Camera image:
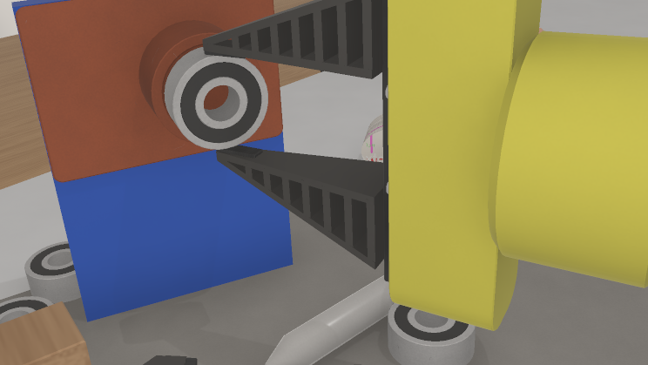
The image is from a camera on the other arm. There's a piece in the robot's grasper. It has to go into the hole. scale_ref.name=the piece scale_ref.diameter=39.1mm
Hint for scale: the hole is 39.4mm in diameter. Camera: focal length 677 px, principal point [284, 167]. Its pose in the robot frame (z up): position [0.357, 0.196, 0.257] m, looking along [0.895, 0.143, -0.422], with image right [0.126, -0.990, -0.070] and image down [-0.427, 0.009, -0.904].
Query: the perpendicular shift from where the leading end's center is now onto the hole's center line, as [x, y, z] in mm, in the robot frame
[0.9, -1.7, -2.7]
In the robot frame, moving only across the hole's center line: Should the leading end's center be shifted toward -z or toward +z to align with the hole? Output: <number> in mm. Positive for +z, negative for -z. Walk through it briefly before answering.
Move to the right ≈ 2.1 mm, along [0.48, -0.87, -0.07]
Move toward the bottom of the picture ≈ 2.6 mm, along [-0.04, 0.07, -1.00]
z: 2.1 × -0.07 + 2.6 × -1.0 = -2.7 mm
Answer: -2.7
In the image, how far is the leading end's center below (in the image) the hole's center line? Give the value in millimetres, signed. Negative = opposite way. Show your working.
Leading end at [211, 92], hole at [208, 90]
Gap along the axis ≈ 11.5 mm
Pushed straight in, it lands at [203, 85]
Its miss has a component of 5.8 px toward the top of the picture
Scale that way ≈ 2.25 px/mm
Offset = 5.8 / 2.25 = 2.6 mm
Answer: -2.6
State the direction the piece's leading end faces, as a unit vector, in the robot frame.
[0.88, 0.47, 0.00]
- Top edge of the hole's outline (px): [206, 45]
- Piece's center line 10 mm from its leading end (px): [217, 99]
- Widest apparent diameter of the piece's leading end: 94 px
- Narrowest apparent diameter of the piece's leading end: 88 px
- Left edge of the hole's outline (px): [163, 95]
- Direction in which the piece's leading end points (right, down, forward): [-0.36, -0.37, 0.86]
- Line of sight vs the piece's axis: 22°
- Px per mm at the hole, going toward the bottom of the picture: 2.2
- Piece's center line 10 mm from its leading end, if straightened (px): [218, 99]
